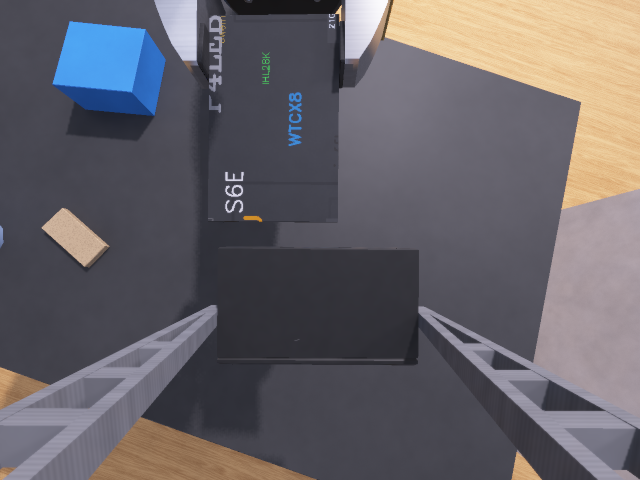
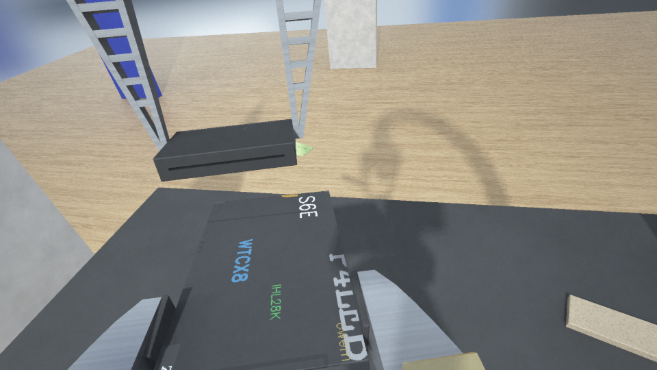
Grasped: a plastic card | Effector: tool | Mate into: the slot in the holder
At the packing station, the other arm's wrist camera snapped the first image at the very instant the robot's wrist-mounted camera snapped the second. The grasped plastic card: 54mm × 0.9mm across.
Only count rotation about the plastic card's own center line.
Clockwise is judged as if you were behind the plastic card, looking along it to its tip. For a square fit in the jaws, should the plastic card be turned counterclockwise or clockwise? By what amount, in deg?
0 deg
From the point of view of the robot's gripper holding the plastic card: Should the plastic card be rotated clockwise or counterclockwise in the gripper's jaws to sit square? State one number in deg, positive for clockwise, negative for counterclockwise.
0
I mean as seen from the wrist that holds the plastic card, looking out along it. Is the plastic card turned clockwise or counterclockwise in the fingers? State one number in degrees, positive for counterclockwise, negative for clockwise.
0
